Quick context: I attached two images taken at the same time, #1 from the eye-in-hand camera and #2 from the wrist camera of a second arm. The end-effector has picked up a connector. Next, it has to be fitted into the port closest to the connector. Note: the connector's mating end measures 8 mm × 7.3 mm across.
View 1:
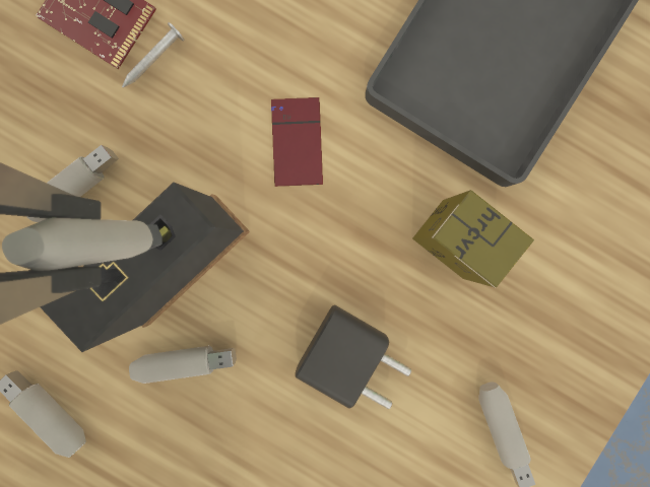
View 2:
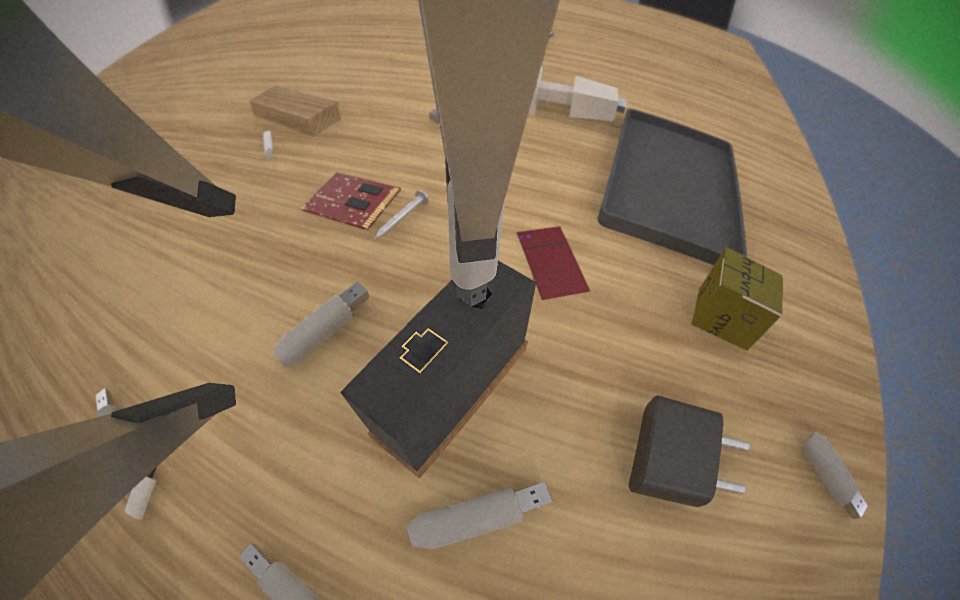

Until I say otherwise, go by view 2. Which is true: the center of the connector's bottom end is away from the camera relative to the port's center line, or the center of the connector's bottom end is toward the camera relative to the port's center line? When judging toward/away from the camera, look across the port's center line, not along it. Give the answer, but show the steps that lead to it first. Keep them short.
View 2: tip at (472, 295), port at (477, 294)
View 1: tip at (151, 238), port at (159, 233)
Let g be the gap along the axis, d the offset away from view 2's camera, and s the offset to the right in view 2
s ≈ -1.5 mm
In view 2 it looks -0.4 mm out along the axis: 0.59 g + 0.81 d + 0.01 s = -0.4
In view 1 it looks 1.8 mm across the axis (down is positive): -0.99 d + 0.12 s = 1.8
Solving: g = 2.1 mm, d = -2.0 mm
Answer: toward
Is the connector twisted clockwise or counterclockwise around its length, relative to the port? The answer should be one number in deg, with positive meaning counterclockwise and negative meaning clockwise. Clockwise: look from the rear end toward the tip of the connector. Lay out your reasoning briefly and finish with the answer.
Across its tip, its midline runs from (461, 300) to (482, 289)
Matched to the port, that would run from (464, 303) to (479, 287)
So it's rolled about 21° clockwise
Answer: -21
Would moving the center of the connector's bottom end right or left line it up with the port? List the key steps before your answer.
Tip at (472, 295), port at (477, 294)
Gap along the axis ≈ 2.1 mm
Pushed straight in, it lands at (472, 298)
Its miss has a component of 4.7 px left
Scale that way ≈ 3.06 px/mm
Offset = 4.7 / 3.06 = 1.5 mm
Answer: right
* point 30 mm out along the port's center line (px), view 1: (104, 231)
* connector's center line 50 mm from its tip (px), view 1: (31, 245)
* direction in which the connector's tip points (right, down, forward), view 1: [-0.02, -0.05, 1.00]
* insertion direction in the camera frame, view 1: [0.01, 0.00, 1.00]
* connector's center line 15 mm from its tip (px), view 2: (473, 266)
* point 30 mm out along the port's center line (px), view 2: (477, 229)
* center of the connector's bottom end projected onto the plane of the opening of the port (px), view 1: (154, 238)
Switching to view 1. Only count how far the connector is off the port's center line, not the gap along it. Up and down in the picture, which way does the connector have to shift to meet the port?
Up
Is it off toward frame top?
No
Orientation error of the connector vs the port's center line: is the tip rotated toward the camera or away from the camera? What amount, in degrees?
away, 1°
